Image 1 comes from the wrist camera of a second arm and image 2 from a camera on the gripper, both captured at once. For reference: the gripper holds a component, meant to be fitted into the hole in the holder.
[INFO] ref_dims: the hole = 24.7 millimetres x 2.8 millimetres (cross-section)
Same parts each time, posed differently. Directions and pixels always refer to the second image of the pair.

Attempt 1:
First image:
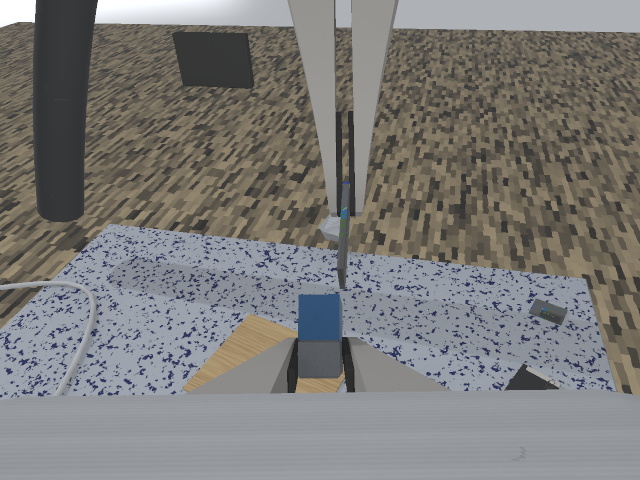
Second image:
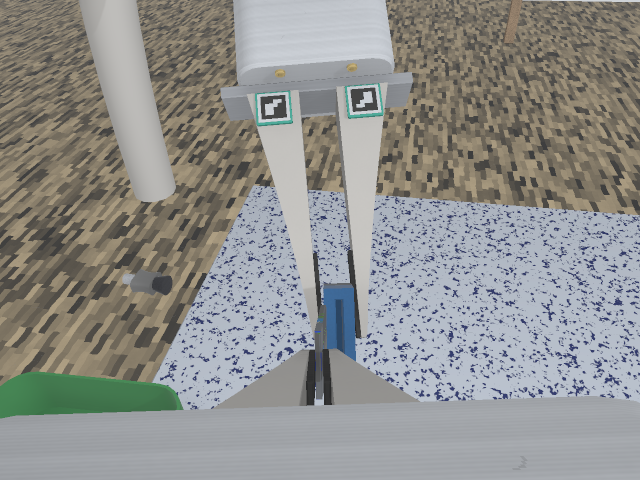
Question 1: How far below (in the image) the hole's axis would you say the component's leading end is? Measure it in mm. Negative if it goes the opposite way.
+0.2
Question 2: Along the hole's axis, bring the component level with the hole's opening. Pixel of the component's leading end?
x=324, y=330
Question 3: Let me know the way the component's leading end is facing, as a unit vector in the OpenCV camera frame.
[0.06, -0.15, 0.99]

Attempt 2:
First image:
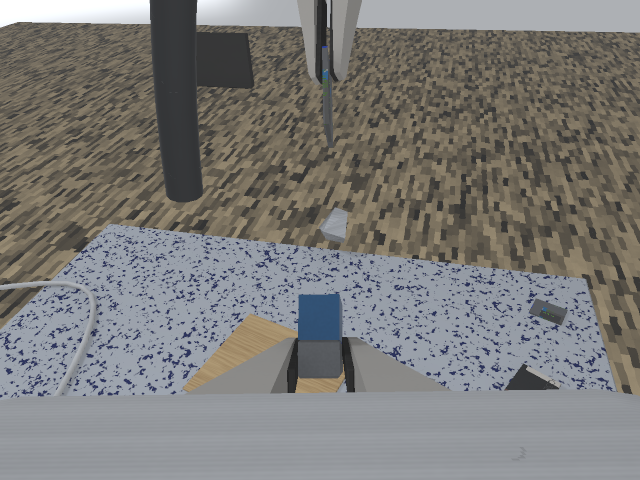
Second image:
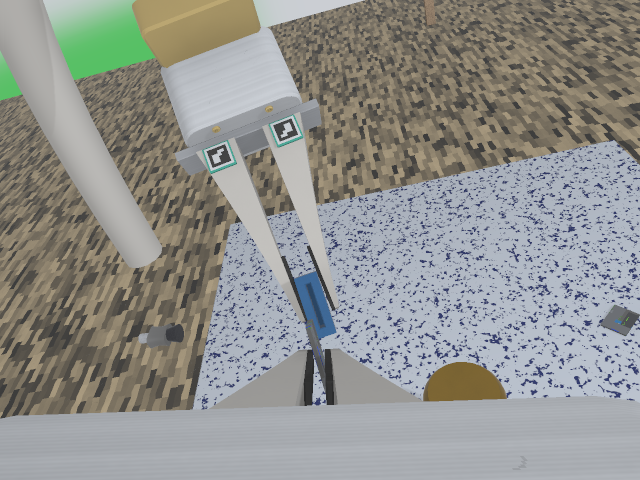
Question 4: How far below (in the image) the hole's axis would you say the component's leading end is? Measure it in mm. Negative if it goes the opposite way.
+10.7
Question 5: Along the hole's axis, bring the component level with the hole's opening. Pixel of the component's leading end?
x=319, y=326
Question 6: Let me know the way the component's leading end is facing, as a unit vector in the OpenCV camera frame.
[-0.01, 0.09, 1.00]

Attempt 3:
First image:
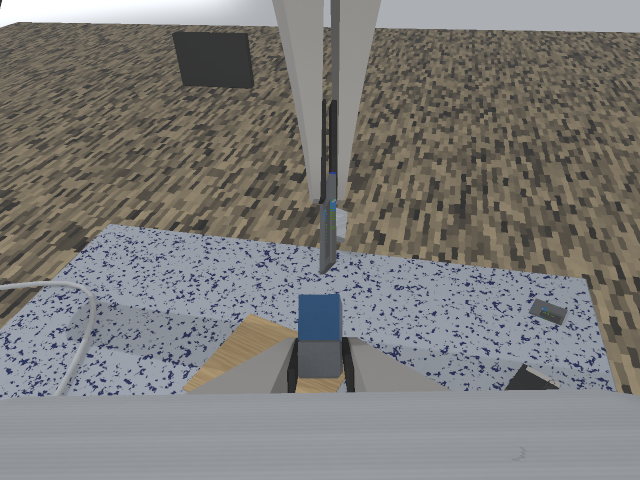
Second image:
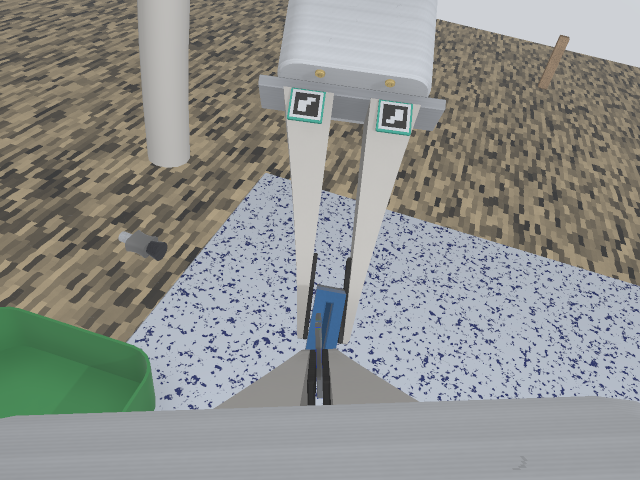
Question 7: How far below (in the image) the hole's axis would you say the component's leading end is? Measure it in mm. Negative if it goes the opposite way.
+2.4
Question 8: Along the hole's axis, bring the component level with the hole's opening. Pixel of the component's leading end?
x=319, y=337
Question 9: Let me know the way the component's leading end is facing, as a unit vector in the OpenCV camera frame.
[-0.01, 0.00, 1.00]

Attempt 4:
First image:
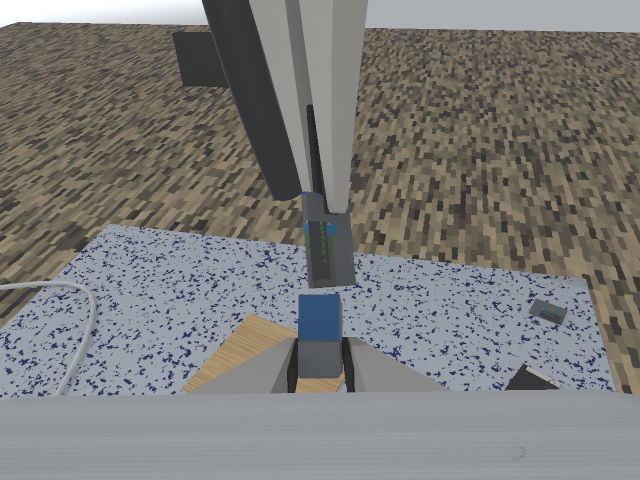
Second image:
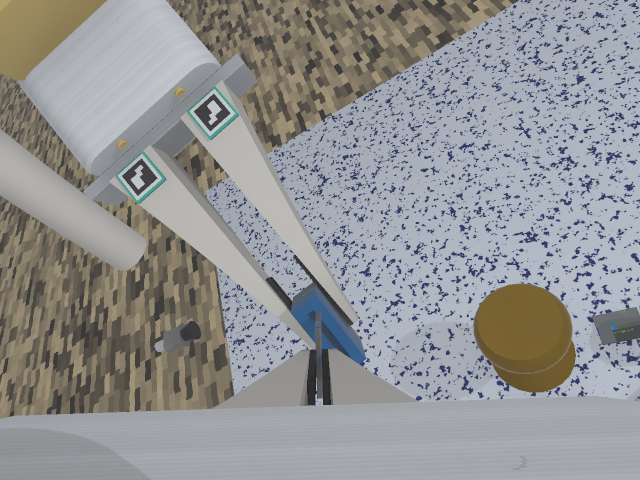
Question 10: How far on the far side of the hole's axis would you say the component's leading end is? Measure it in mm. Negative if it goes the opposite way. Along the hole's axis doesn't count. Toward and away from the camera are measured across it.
+0.9
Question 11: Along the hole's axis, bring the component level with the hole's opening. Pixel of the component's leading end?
x=319, y=339
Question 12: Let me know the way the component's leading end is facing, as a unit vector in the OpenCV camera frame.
[-0.01, 0.00, 1.00]

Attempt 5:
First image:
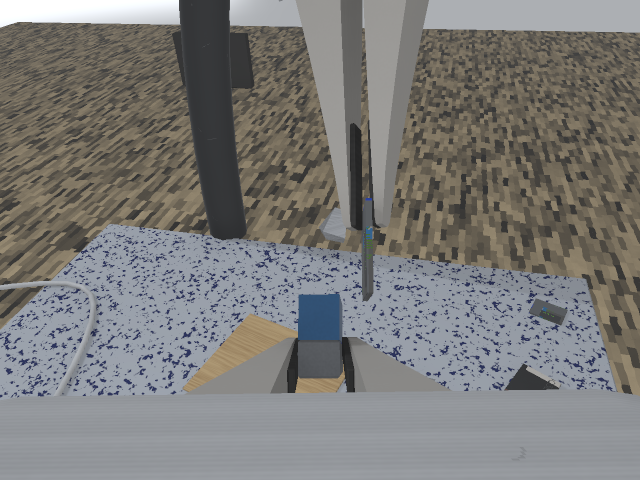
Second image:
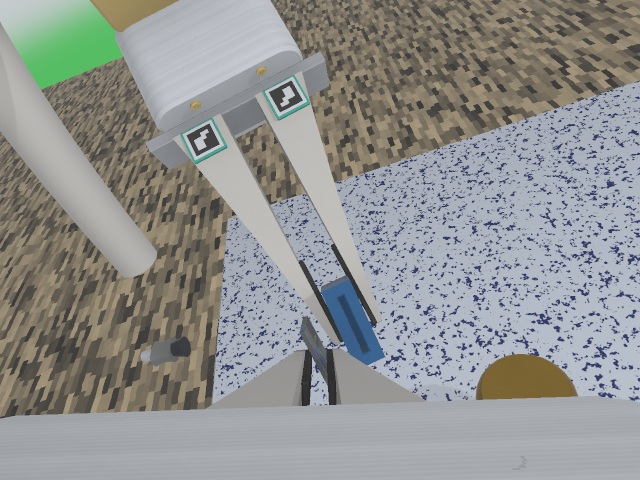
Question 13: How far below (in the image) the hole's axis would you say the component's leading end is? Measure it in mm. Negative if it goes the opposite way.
+7.2
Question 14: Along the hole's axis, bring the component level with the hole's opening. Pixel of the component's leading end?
x=319, y=342
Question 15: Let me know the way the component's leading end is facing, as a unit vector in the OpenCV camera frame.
[-0.01, 0.00, 1.00]

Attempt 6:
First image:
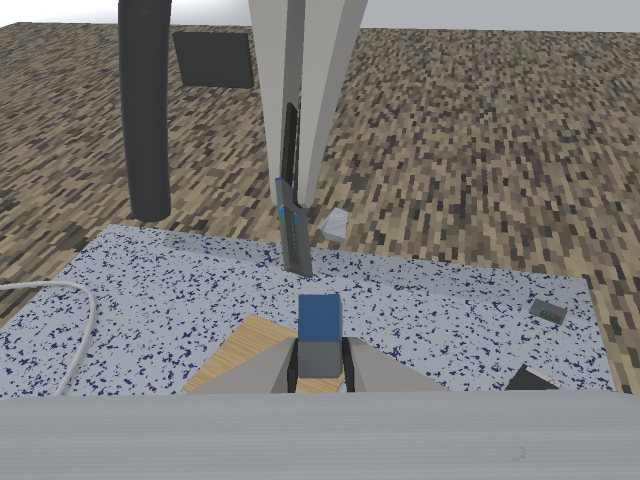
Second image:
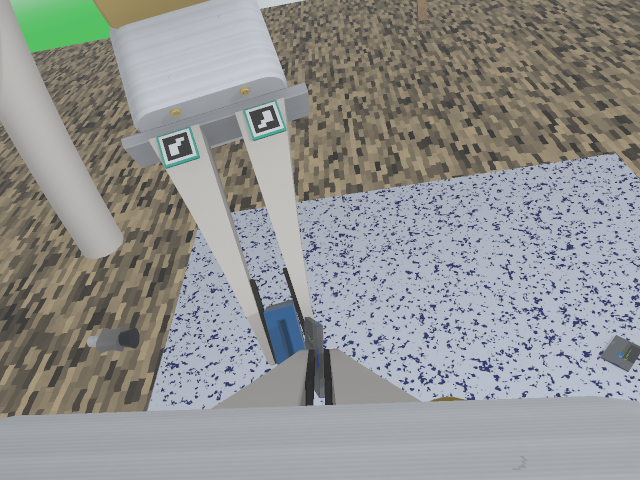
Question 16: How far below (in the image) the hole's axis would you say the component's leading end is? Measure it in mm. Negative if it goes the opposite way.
-2.6
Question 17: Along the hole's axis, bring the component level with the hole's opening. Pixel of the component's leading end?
x=307, y=342
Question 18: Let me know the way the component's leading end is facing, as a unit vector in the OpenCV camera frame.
[-0.18, 0.06, 0.98]
